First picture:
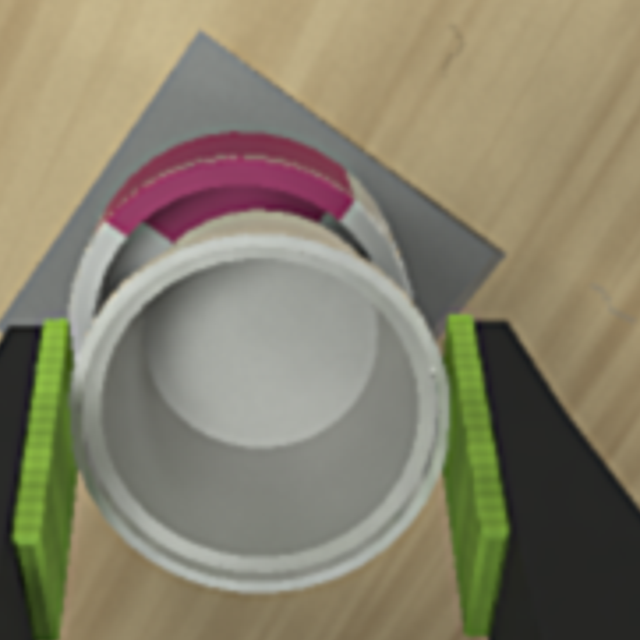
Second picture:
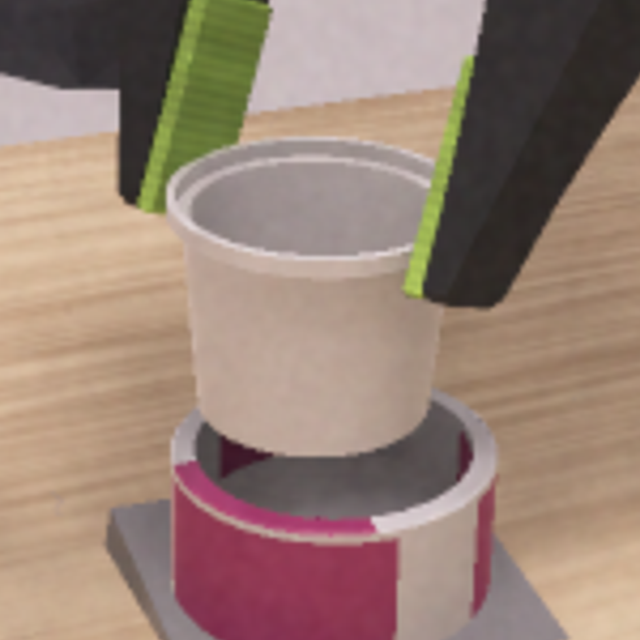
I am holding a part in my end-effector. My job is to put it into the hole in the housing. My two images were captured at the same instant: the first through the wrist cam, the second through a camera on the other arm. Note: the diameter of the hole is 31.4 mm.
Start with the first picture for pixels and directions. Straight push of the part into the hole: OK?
Yes. It's lined up and straight, so slide it straight in.
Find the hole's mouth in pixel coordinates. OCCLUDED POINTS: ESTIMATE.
(241, 332)
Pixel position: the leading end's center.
(260, 335)
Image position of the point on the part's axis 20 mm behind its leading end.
(260, 403)
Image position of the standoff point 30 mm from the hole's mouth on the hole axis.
(239, 436)
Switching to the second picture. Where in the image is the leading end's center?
(313, 398)
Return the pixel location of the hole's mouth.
(335, 444)
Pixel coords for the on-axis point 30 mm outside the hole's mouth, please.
(341, 201)
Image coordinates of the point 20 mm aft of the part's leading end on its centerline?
(318, 235)
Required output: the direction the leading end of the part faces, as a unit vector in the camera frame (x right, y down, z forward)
[-0.06, 0.92, 0.39]
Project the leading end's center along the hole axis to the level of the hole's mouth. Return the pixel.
(312, 444)
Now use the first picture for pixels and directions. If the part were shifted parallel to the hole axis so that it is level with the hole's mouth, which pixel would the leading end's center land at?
(260, 319)
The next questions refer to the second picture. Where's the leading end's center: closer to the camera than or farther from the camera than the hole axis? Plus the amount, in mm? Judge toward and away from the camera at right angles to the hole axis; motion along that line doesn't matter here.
Closer, 0.1 mm
